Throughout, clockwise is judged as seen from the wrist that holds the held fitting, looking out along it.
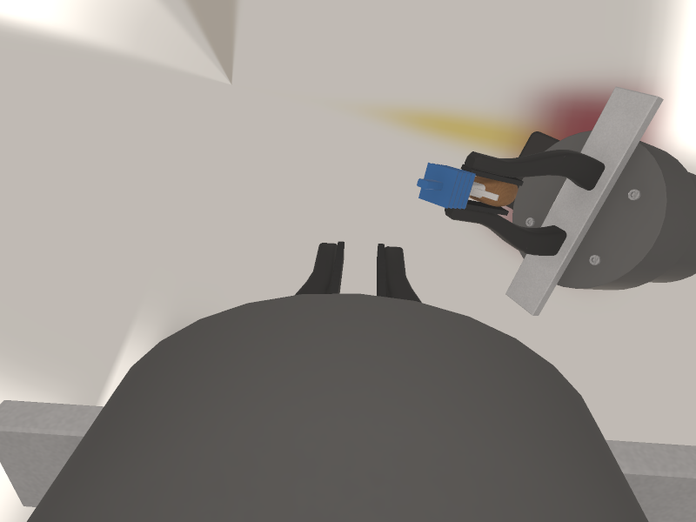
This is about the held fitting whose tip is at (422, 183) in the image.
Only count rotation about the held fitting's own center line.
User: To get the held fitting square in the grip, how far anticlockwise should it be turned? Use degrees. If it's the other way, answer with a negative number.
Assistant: 8
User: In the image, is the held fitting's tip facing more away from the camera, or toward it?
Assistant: toward
